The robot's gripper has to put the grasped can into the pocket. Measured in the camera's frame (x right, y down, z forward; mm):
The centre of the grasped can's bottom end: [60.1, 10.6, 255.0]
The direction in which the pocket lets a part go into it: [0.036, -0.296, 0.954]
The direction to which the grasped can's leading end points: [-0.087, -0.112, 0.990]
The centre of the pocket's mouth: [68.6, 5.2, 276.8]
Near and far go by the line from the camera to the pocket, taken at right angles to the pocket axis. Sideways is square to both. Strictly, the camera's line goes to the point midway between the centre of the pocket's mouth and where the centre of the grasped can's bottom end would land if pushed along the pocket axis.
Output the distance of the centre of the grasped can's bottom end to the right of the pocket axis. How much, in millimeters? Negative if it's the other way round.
-5.7
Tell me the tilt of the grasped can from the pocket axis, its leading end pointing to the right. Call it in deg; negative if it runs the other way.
-11.7
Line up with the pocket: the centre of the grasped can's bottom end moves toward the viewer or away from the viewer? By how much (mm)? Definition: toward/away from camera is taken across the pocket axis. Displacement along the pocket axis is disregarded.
away, 5.2 mm
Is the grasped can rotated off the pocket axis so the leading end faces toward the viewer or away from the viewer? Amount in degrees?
away, 5.3°
